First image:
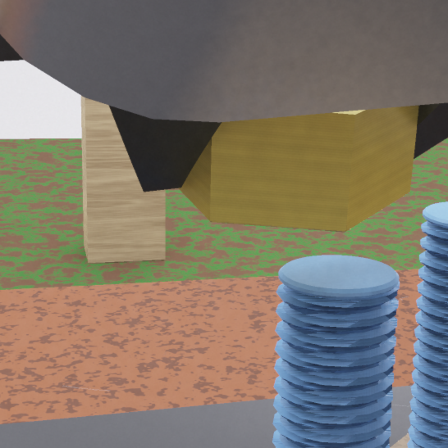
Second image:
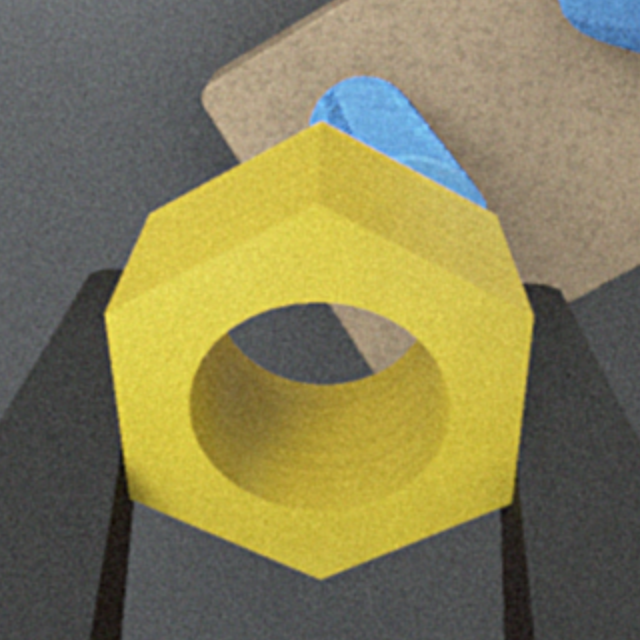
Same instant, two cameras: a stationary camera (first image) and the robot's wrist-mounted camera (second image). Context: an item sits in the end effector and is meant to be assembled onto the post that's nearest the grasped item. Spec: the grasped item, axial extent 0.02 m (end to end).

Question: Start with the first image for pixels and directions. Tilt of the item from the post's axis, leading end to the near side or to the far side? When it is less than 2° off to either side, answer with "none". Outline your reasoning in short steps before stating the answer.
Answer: If it were straight, the item would be seen about 77° from end-on
It's seen about 68° from end-on
Its tail end leans 77 - 68 = 9° to the near side, so its leading end points to the far side
Answer: Far side
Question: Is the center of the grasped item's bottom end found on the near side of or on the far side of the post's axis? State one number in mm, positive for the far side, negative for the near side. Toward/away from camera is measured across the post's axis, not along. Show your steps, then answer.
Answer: The first image: leading end at (286, 183), post at (339, 271)
The second image: leading end at (323, 298), post at (406, 237)
Let g be the gap along the axis, d the offset away from the first image's camera, and s the offset to the right in the first image
s ≈ -10.2 mm
In the first image it looks 15.3 mm out along the axis: 0.96 g + 0.3 d + 0.01 s = 15.3
In the second image it looks -11.7 mm across the axis (right is positive): 0.76 d + 0.65 s = -11.7
Solving: g = 18.1 mm, d = -6.7 mm
Answer: -6.7
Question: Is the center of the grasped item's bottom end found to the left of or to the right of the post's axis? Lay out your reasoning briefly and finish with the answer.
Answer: Leading end at (286, 183), post at (339, 271)
Gap along the axis ≈ 18.2 mm
Pushed straight on, it lands at (284, 280)
Its miss has a component of 54.7 px left
Scale that way ≈ 5.34 px/mm
Offset = 54.7 / 5.34 = 10.2 mm
Answer: Left
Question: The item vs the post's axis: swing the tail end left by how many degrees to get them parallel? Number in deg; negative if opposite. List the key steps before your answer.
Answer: Leading end at (286, 183)
10 mm back along its center line: (289, 131)
If it were straight, that would be at (288, 128)
The difference has a component of 1.5 px right
At about 5.68 px/mm, that's 1.5 / 5.68 = 0.3 mm
Its tail end leans asin(0.3 / 10) = 2° that way, so its leading end points left
Answer: 2
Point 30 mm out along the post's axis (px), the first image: (345, 115)
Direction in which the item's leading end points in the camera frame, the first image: [-0.08, 0.91, 0.41]
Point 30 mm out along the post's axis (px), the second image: (444, 330)
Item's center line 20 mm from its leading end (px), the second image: (319, 410)
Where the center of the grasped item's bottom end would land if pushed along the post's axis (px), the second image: (318, 246)
